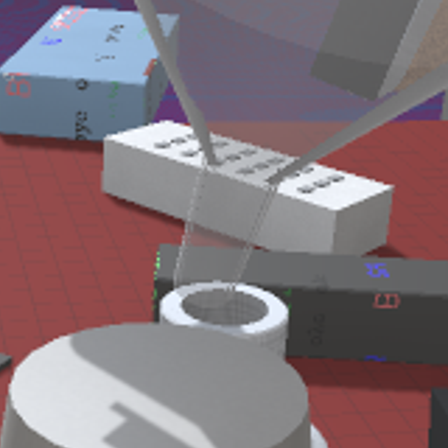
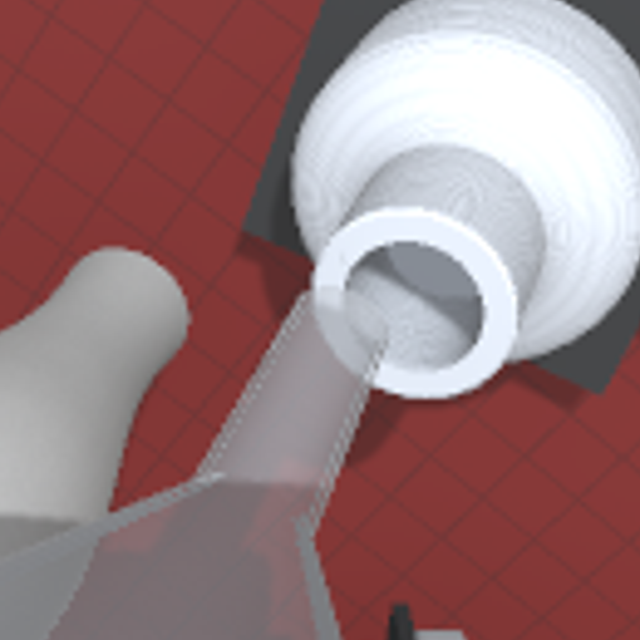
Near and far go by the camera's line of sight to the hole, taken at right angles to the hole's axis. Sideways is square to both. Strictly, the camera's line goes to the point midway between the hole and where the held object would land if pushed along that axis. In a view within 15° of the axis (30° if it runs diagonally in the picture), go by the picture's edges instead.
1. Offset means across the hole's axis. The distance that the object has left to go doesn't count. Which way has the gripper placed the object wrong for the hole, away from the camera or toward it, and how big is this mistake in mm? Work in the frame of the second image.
Away from the camera, 2 mm.
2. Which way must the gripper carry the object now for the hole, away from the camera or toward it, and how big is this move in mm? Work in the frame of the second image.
Toward the camera, 2 mm.
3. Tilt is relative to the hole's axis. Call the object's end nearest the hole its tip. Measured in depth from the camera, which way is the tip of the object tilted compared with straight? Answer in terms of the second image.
Toward the camera
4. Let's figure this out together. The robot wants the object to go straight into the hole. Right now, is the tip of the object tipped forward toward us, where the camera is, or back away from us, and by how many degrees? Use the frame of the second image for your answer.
Forward toward us, 20.2 degrees.
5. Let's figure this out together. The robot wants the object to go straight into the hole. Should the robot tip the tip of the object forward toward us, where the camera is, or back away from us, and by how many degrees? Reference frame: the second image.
Back away from us, 20.2 degrees.
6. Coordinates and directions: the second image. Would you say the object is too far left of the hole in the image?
Yes
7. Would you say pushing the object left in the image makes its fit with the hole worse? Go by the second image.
Yes
